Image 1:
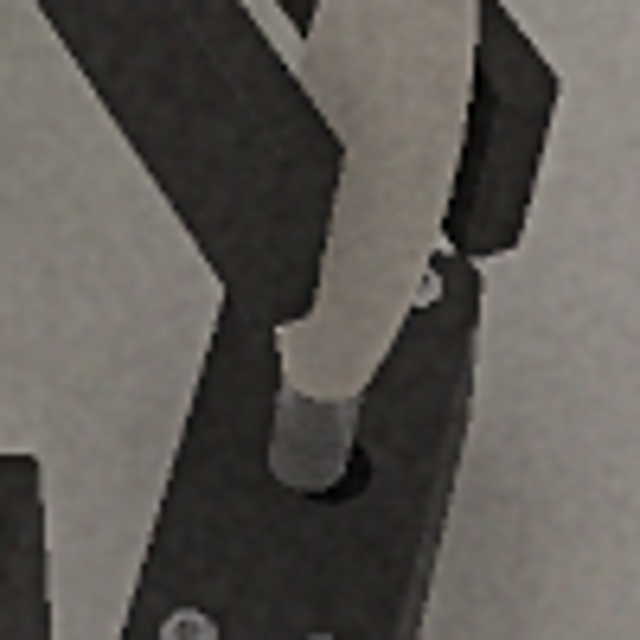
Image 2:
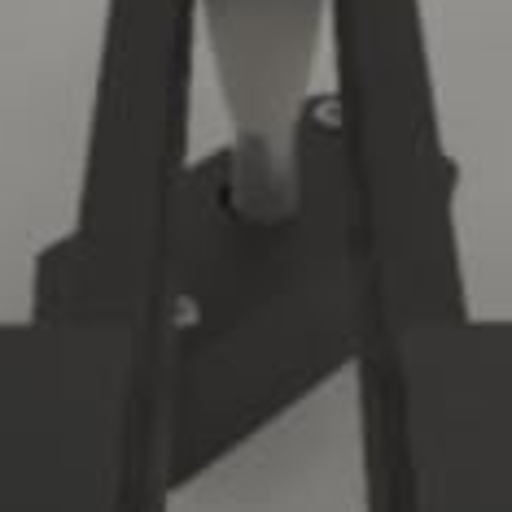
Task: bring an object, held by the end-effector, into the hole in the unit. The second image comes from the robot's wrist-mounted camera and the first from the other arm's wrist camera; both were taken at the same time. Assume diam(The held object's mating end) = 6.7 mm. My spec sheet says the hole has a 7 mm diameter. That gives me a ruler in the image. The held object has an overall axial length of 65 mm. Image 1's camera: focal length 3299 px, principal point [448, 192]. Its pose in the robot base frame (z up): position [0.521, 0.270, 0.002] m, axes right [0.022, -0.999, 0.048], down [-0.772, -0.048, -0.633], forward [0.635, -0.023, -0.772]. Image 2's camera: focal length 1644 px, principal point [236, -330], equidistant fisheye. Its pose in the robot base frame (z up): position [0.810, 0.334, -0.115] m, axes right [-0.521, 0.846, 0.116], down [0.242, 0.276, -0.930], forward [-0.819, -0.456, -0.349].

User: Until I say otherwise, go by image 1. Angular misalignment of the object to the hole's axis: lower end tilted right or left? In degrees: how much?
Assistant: 6 degrees left

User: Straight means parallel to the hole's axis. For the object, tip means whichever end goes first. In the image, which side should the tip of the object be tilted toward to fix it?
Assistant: Right

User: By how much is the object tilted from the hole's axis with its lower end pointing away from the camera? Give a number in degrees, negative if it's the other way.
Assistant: -4
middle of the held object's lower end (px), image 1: [306, 461]
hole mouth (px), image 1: [331, 469]
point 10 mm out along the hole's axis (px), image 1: [334, 401]
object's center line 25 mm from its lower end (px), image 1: [346, 266]
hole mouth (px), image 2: [249, 199]
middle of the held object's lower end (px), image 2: [264, 204]
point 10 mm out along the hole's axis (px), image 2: [260, 128]
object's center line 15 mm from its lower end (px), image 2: [264, 95]
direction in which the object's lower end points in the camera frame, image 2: [0.01, 0.93, 0.36]
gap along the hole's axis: 1 mm
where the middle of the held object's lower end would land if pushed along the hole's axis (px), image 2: [264, 208]
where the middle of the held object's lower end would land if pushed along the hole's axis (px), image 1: [306, 465]

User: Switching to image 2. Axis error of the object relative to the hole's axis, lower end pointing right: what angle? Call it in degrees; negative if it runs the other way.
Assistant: 7

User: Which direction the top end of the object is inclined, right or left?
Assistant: It is inclined to the left.
